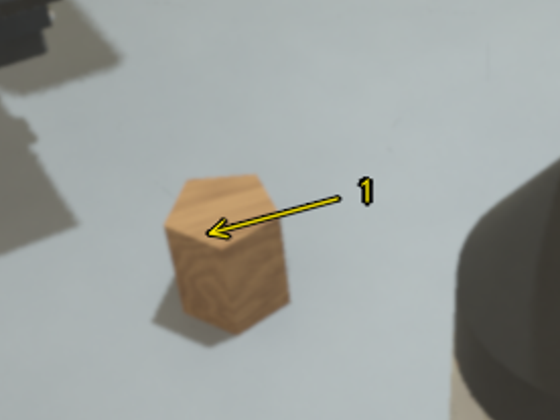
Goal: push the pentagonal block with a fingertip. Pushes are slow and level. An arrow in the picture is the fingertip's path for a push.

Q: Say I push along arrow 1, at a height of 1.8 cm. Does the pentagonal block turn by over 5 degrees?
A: Yes
